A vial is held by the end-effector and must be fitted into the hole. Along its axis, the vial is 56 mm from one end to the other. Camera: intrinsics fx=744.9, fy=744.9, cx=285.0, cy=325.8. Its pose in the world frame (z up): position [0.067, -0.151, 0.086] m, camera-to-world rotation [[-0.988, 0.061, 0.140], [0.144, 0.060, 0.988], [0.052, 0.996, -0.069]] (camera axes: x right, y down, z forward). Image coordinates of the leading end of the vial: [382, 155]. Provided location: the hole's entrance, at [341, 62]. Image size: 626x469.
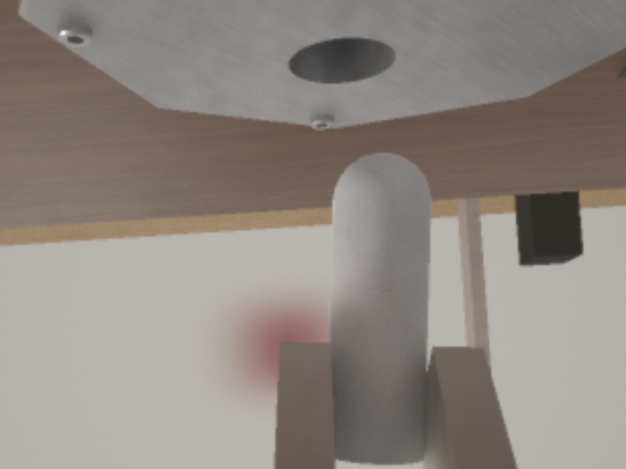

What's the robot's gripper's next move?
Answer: Swing the vial's back end 5.0° right and 2.8° to the near side, pivoting on its tip. Move the vial 6.5 mm left. Then push it straight in.
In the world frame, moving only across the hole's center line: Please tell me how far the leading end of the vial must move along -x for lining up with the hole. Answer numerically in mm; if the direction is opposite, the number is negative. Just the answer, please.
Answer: -6.5
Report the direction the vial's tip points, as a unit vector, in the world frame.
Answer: [-0.09, -0.05, -0.99]
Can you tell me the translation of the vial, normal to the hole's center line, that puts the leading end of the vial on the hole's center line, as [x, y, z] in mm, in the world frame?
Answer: [6.5, -0.4, 0.0]
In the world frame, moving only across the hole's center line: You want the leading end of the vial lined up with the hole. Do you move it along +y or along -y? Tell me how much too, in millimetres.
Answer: -y, 0.4 mm
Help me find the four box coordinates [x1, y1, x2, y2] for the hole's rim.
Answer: [288, 37, 395, 83]
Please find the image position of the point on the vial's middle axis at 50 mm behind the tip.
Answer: [375, 424]
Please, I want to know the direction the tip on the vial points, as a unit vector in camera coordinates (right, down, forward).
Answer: [0.03, -1.00, 0.01]
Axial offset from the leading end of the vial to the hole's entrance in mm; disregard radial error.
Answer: 18.3 mm
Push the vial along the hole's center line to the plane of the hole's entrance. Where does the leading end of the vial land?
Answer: [376, 59]
